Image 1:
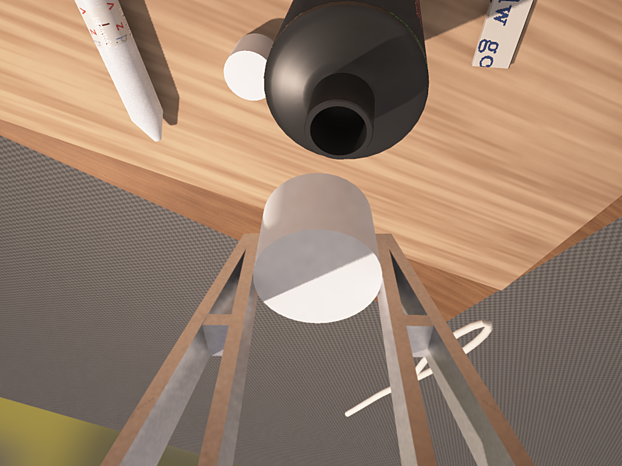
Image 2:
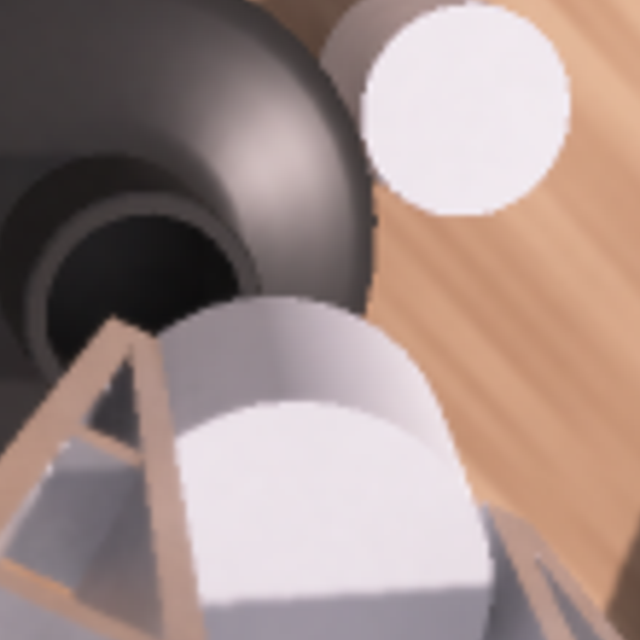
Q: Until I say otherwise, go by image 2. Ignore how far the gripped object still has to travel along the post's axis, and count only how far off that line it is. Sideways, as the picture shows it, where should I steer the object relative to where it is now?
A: Further left
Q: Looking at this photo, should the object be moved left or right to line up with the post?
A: It should be moved left.
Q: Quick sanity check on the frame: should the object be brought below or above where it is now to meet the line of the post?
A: Above
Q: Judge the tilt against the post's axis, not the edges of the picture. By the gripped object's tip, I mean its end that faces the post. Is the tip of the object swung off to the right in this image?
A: Yes.
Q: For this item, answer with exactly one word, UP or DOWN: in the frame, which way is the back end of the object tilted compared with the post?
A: DOWN
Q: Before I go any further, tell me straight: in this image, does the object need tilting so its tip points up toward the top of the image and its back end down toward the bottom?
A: No
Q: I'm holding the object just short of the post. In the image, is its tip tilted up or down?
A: Up
